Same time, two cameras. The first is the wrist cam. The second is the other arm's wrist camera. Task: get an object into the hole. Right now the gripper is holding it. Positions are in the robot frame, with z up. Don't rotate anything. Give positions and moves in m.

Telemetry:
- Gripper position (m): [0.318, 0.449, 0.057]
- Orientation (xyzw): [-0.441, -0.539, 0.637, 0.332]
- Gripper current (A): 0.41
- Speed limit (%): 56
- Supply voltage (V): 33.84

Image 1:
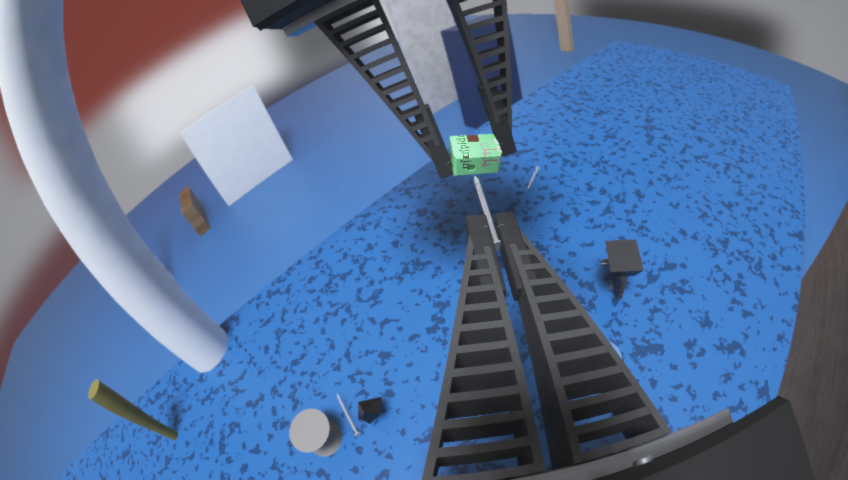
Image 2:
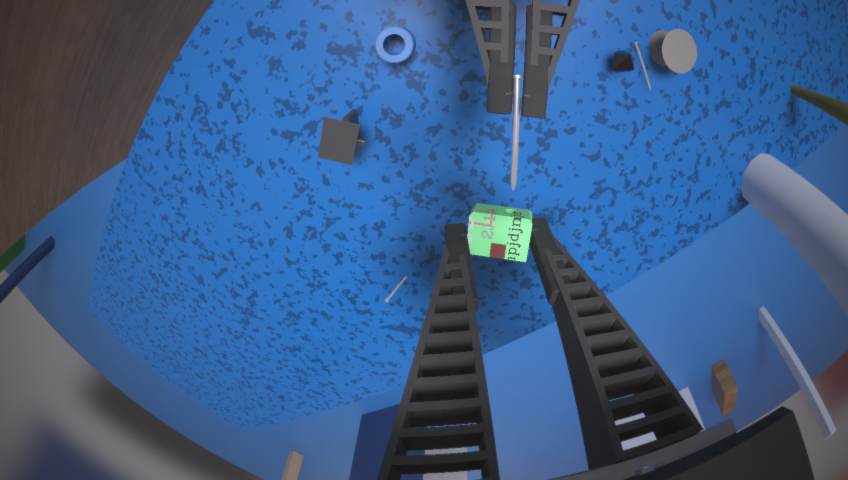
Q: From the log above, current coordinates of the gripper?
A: [0.318, 0.449, 0.057]
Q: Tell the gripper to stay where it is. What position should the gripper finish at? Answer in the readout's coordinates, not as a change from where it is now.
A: [0.318, 0.449, 0.057]
